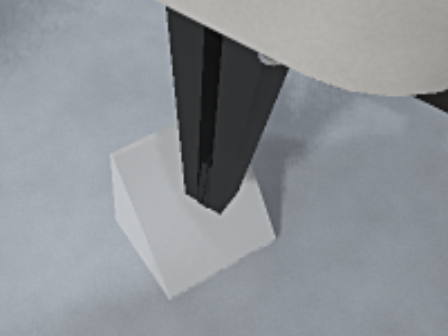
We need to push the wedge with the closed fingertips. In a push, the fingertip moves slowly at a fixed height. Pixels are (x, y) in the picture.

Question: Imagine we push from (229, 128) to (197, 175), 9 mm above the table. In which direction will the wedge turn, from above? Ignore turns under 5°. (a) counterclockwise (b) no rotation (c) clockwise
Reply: b
